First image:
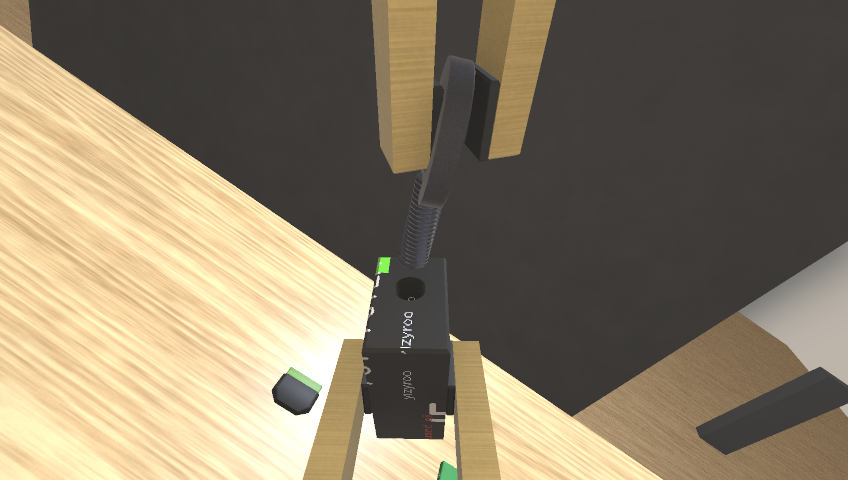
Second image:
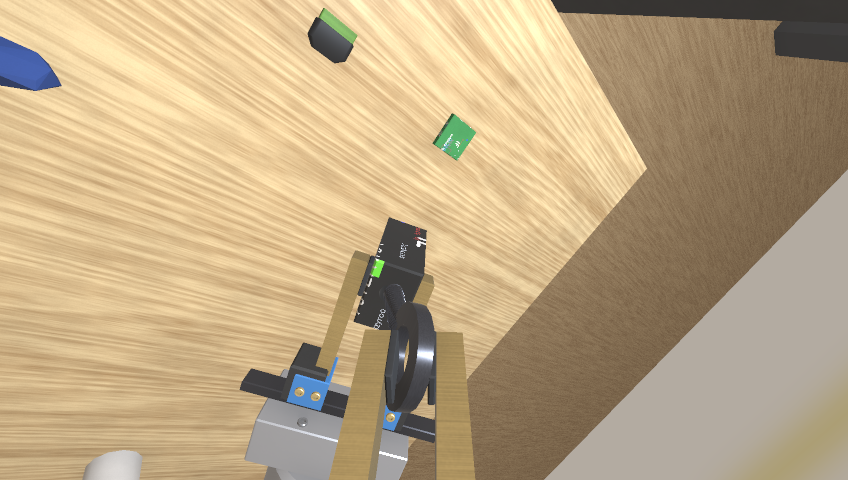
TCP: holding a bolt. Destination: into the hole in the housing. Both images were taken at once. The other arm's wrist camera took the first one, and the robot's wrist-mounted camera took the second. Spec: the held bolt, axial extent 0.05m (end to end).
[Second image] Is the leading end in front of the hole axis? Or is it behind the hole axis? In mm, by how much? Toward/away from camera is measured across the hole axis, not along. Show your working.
The second image: leading end at [393, 292], hole at [389, 294]
The first image: leading end at [412, 261], hole at [410, 288]
Let g be the gap along the axis, d the offset away from the second image's camera, and s the offset to the right in the second image
s ≈ 1.2 mm
In the second image it looks -1.1 mm out along the axis: 0.57 g + 0.82 d - 0.01 s = -1.1
In the first image it looks 7.2 mm out along the axis: 0.7 g - 0.72 d + 0.06 s = 7.2
Solving: g = 5.1 mm, d = -4.9 mm
Final answer: 4.9 mm in front

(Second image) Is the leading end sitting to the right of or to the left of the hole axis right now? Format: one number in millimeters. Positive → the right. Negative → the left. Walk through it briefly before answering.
Leading end at [393, 292], hole at [389, 294]
Gap along the axis ≈ 5.2 mm
Pushed straight in, it lands at [394, 284]
Its miss has a component of 3.1 px to the right
Scale that way ≈ 2.5 px/mm
Offset = 3.1 / 2.5 = 1.2 mm
Final answer: 1.2

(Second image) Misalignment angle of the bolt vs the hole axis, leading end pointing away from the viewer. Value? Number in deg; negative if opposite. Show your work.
Leading end at [393, 292]
30 mm back along its center line: [404, 344]
If it were straight, that would be at [382, 346]
The difference has a component of 3.7 px toward the viewer
At about 2.52 px/mm, that's 3.7 / 2.52 = 1.5 mm
Its tail end leans asin(1.5 / 30) = 3° that way, so its leading end points away from the viewer
Final answer: 3

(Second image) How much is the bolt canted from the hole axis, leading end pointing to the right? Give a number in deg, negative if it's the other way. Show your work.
Leading end at [393, 292]
30 mm back along its center line: [404, 344]
If it were straight, that would be at [382, 346]
The difference has a component of 20.8 px to the right
At about 3.24 px/mm, that's 20.8 / 3.24 = 6.4 mm
Its tail end leans asin(6.4 / 30) = 12° that way, so its leading end points to the left
Final answer: -12

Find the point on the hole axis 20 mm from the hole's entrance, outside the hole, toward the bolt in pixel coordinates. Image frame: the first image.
[408, 227]

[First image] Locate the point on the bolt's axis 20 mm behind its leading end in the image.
[428, 195]

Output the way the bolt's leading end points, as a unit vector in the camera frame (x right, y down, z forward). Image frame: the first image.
[-0.21, 0.81, 0.54]

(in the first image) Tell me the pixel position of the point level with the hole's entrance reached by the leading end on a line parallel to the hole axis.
[412, 275]

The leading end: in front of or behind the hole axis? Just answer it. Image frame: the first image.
behind

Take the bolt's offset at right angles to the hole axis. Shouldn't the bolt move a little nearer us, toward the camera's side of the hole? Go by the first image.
Yes
